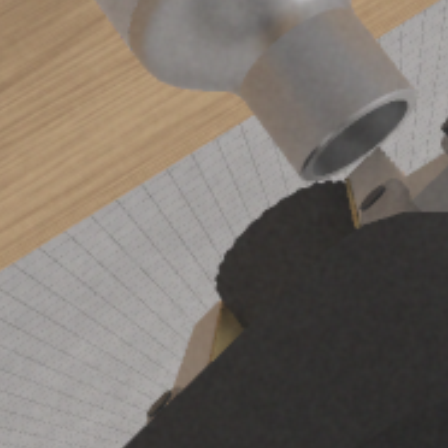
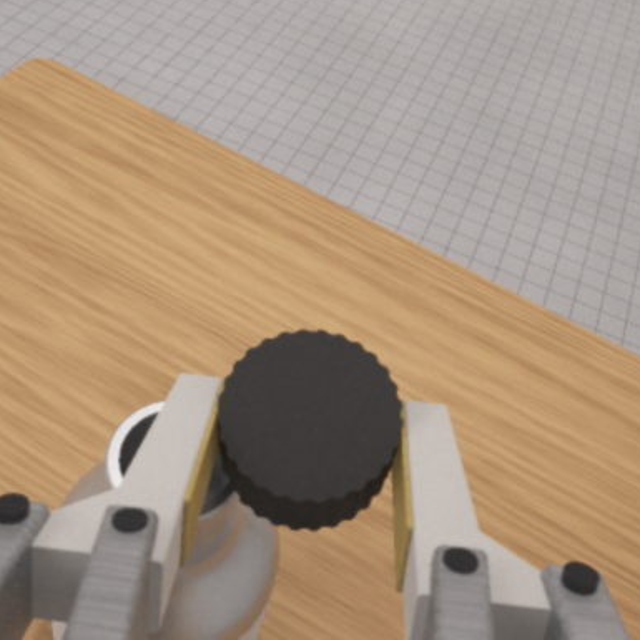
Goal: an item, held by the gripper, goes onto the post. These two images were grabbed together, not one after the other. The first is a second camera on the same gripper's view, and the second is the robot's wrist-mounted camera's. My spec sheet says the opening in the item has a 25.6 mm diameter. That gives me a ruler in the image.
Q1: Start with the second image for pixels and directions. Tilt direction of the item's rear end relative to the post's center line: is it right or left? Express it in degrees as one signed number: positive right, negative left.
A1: -5

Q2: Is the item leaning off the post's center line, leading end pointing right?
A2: yes

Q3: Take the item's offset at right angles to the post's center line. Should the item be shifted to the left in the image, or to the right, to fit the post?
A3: It should be shifted to the left.

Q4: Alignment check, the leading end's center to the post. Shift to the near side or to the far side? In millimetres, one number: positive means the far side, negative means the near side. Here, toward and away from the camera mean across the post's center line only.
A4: -4.3

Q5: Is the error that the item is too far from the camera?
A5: Yes

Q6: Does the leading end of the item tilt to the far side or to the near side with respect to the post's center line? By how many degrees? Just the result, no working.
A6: far side, 10 degrees

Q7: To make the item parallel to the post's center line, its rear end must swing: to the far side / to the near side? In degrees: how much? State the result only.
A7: far side, 10 degrees
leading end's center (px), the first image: [287, 242]
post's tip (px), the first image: [360, 138]
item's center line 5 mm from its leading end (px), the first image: [303, 263]
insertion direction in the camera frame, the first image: [-0.57, -0.78, 0.24]
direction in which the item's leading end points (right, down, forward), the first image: [-0.58, -0.70, 0.42]
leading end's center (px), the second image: [306, 445]
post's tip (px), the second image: [177, 457]
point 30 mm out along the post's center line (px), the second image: [189, 354]
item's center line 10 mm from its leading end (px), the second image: [309, 422]
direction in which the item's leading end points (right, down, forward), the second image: [-0.06, 0.56, 0.83]
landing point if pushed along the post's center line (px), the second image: [301, 460]
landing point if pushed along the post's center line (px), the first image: [270, 219]

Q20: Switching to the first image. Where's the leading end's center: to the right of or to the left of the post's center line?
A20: left

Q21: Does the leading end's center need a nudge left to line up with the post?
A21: no
